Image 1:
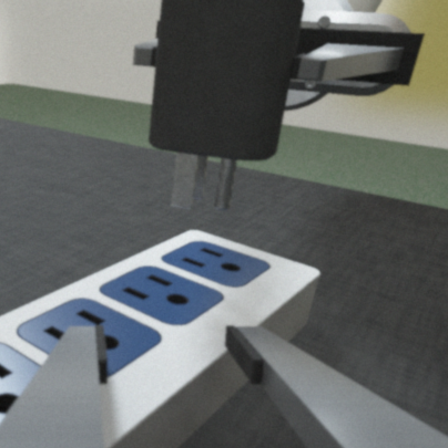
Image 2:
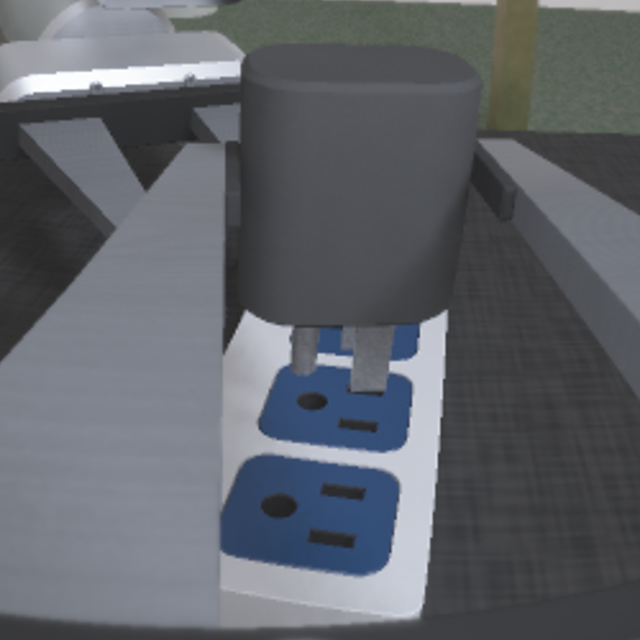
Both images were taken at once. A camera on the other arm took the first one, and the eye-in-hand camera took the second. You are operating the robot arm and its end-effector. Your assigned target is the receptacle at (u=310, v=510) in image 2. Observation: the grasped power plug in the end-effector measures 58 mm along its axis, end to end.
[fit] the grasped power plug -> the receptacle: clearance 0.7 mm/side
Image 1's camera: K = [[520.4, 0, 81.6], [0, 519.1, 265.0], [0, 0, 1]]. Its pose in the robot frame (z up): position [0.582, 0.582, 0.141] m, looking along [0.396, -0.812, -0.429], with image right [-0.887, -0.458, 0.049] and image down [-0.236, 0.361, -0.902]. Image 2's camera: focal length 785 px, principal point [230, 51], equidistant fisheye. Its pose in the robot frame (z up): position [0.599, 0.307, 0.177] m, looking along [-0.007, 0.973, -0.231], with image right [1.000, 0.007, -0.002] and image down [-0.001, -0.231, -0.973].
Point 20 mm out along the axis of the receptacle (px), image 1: [224, 207]
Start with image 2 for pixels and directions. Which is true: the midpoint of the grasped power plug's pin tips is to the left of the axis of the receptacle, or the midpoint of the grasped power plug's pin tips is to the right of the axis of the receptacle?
Right
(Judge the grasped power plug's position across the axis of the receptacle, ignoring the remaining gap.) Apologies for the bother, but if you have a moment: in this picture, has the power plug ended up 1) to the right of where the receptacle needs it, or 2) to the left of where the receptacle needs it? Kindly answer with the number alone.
1
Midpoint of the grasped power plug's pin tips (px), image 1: [203, 205]
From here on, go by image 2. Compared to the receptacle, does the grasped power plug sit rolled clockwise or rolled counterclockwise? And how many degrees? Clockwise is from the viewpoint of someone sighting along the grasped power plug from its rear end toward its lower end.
15 deg counterclockwise
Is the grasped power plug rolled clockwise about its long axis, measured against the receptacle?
No
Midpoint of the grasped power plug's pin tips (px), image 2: [334, 369]
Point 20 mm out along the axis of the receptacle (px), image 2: [316, 433]
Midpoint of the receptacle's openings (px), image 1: [215, 261]
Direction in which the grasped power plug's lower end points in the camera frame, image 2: [-0.02, 0.97, 0.26]
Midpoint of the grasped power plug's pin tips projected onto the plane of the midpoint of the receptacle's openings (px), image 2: [326, 461]
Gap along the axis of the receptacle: 24 mm
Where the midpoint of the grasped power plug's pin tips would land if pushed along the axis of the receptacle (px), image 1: [192, 273]
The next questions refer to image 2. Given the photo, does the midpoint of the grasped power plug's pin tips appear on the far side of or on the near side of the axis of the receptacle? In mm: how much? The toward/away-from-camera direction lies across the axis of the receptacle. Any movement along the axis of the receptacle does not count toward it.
14 mm to the far side
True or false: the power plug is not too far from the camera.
False
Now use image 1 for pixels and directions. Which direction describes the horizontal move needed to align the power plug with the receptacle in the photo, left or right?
Right
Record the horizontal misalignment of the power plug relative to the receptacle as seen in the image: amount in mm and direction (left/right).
7 mm left
